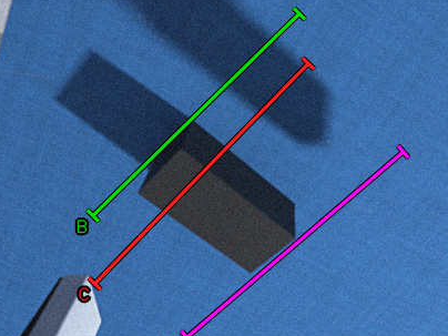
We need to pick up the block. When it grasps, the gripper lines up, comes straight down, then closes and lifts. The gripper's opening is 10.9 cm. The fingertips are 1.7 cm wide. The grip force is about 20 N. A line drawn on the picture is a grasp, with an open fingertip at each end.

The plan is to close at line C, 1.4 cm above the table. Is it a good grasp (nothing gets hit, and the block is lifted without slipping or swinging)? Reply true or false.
true
